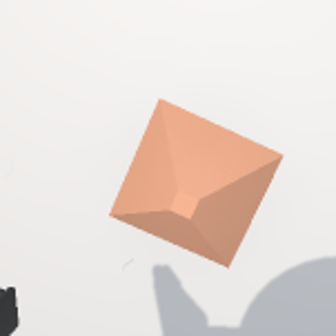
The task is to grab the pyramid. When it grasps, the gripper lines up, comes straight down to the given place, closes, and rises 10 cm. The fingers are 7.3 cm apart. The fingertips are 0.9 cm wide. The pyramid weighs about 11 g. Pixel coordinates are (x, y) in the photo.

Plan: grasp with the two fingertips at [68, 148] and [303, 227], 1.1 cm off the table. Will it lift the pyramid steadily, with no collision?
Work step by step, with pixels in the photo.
Way in: clear.
The fingers overlap it by 0.6 cm from their tips.
They meet a corner or a slope.
That's too steep for friction to hold.
Answer: No.
